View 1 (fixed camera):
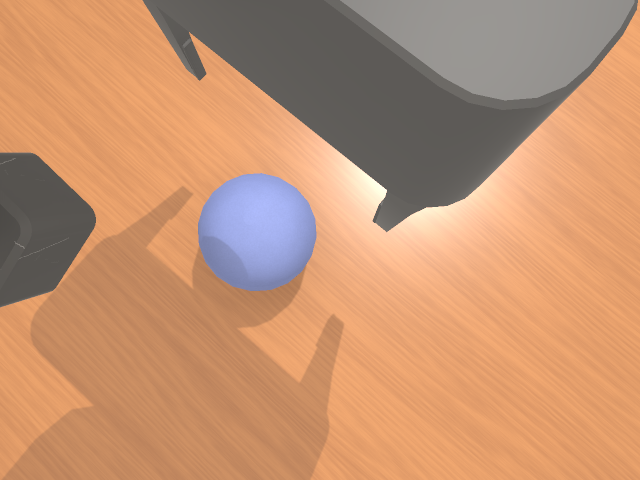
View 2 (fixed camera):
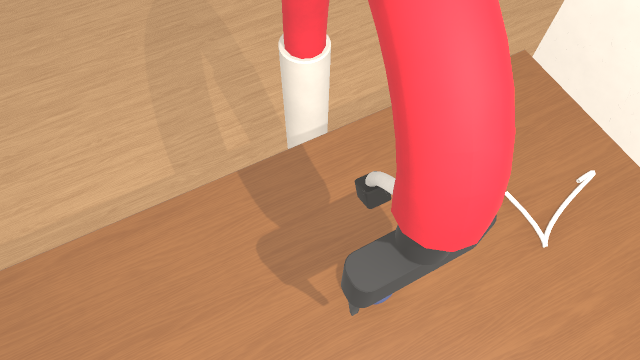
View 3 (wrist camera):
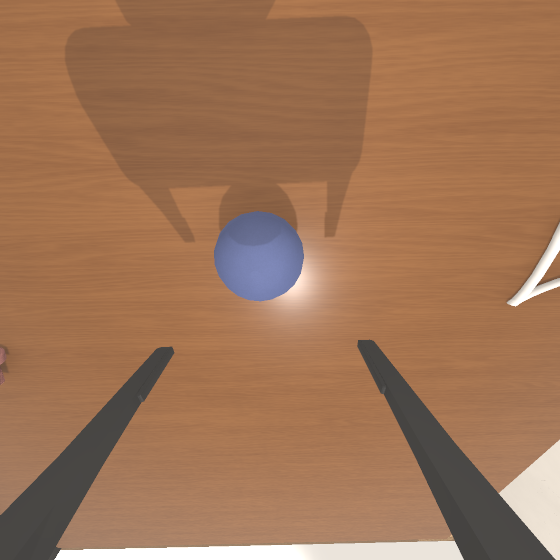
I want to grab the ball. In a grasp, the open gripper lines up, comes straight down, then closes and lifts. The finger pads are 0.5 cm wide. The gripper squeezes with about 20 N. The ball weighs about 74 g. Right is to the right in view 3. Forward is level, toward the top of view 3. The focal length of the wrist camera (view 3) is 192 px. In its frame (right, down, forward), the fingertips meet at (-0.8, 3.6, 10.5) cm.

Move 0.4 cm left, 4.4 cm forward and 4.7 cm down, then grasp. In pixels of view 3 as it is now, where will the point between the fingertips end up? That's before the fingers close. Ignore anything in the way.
(261, 245)

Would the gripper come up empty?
No.

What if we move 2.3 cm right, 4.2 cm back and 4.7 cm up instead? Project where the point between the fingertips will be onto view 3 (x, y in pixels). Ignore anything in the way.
(315, 501)

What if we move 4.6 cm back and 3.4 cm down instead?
(269, 357)

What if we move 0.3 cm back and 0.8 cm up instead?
(264, 361)

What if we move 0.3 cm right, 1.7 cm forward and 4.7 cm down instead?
(271, 281)

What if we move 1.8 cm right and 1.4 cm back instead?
(297, 363)

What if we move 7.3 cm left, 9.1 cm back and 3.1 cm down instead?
(188, 397)

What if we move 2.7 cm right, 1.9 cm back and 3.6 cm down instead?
(303, 329)
